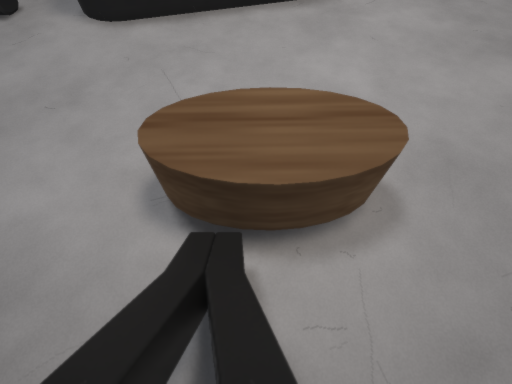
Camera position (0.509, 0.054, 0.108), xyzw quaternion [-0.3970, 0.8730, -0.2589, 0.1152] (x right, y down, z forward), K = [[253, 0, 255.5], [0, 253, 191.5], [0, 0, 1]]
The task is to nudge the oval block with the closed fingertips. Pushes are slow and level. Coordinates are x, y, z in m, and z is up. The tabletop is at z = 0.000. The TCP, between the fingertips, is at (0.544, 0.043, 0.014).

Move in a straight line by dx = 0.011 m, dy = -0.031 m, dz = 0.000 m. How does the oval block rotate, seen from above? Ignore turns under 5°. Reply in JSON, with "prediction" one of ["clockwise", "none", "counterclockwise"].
{"prediction": "none"}

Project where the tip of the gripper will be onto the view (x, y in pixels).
(256, 188)

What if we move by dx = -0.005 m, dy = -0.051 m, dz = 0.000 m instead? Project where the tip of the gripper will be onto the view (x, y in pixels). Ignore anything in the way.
(316, 186)

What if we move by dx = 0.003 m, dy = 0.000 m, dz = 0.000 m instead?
(211, 244)

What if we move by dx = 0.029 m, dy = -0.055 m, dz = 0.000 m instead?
(271, 140)
